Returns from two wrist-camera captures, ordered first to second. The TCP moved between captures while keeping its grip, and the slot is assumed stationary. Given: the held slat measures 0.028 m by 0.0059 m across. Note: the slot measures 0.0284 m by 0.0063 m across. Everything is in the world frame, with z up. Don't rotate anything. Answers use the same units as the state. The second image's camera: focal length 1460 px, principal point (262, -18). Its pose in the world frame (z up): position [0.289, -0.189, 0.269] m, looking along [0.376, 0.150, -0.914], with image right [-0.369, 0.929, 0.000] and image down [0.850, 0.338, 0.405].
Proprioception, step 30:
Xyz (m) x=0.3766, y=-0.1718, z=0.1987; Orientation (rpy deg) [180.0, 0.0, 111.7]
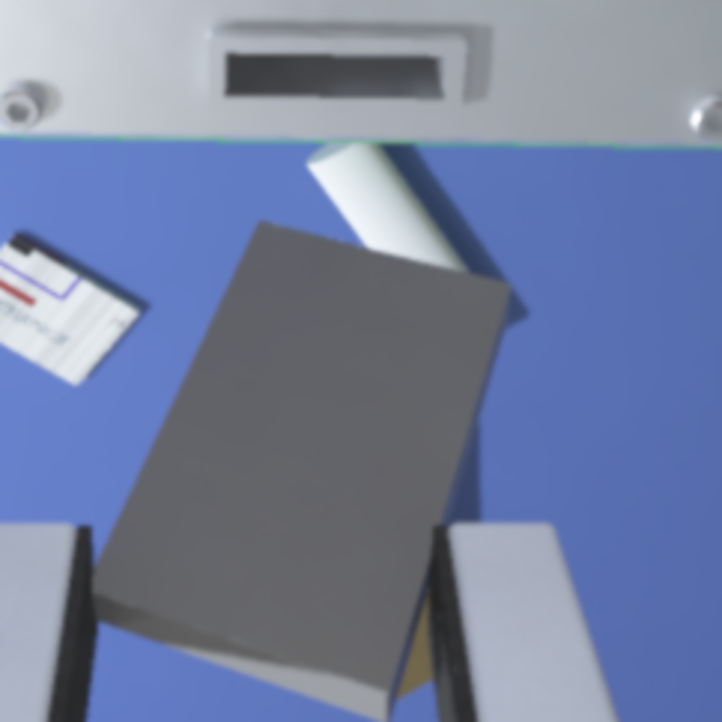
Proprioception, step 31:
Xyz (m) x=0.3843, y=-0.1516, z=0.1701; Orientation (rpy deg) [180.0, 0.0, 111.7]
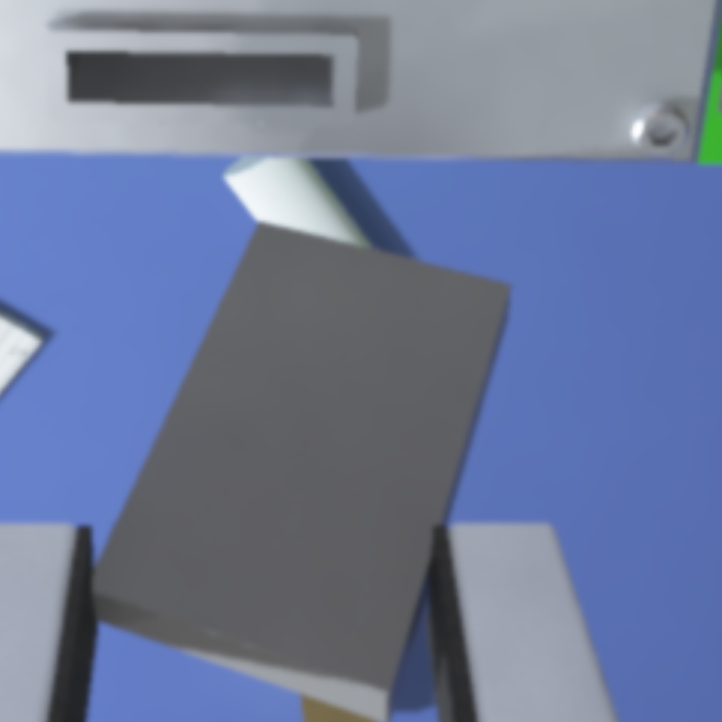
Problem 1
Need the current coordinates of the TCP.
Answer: x=0.3843, y=-0.1516, z=0.1701
